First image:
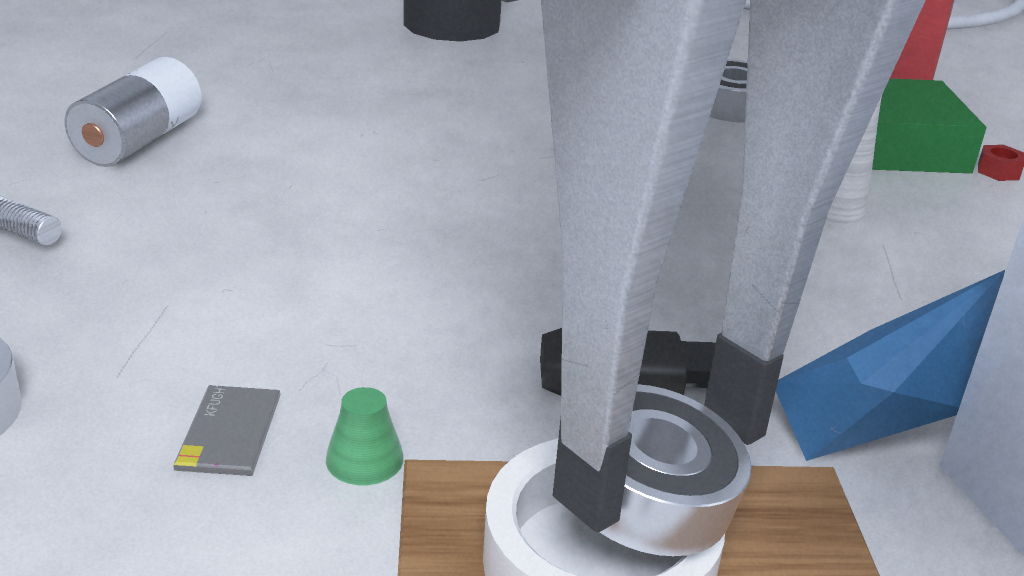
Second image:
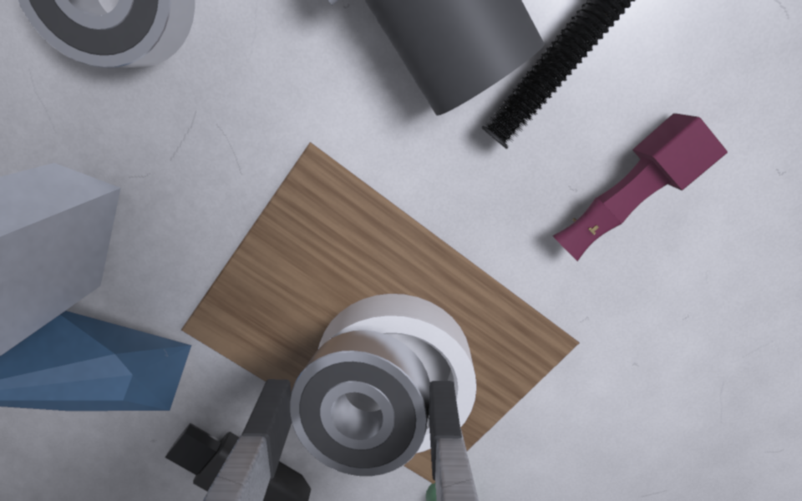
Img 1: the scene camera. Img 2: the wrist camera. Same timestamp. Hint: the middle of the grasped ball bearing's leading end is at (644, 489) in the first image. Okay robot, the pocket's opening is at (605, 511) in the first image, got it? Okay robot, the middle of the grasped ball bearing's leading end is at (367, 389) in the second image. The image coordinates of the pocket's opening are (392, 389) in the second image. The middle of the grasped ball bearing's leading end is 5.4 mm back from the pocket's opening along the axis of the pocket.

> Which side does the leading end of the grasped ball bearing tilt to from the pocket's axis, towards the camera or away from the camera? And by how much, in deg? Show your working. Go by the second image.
Leading end at (367, 389)
10 mm back along its center line: (360, 407)
If it were straight, that would be at (364, 411)
The difference has a component of 2.9 px towards the camera
At about 2.87 px/mm, that's 2.9 / 2.87 = 1.0 mm
Its back end leans asin(1.0 / 10) = 6° that way, so its leading end points away from the camera
So: 6° away
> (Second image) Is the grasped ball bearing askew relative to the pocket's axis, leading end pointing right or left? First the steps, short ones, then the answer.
Leading end at (367, 389)
10 mm back along its center line: (360, 407)
If it were straight, that would be at (364, 411)
The difference has a component of 4.8 px left
At about 3.5 px/mm, that's 4.8 / 3.5 = 1.4 mm
Its back end leans asin(1.4 / 10) = 8° that way, so its leading end points right
So: Right
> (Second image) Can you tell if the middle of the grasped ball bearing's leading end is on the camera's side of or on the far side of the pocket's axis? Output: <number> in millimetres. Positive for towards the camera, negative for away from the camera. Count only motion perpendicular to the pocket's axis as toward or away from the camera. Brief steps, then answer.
The second image: leading end at (367, 389), pocket at (392, 389)
The first image: leading end at (644, 489), pocket at (605, 511)
Let g be the gap along the axis, d the offset away from the second image's camera, and s the offset to the right in the second image
s ≈ -7.8 mm
In the second image it looks 0.3 mm out along the axis: 0.59 g + 0.8 d + 0.03 s = 0.3
In the first image it looks 7.9 mm across the axis (right is positive): -0.7 d - 0.72 s = 7.9
Solving: g = 5.3 mm, d = -3.3 mm
So: 3.3
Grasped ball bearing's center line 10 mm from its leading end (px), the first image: (658, 456)
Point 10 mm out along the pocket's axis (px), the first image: (610, 477)
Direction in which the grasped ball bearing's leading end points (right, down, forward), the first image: [-0.23, 0.82, 0.52]
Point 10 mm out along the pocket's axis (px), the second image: (391, 410)
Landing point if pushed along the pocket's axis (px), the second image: (368, 379)
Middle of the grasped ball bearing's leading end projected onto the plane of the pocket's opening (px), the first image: (641, 508)
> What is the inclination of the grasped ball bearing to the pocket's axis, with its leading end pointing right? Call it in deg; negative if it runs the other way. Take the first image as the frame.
-10
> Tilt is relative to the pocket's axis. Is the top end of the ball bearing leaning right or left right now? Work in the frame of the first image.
Right
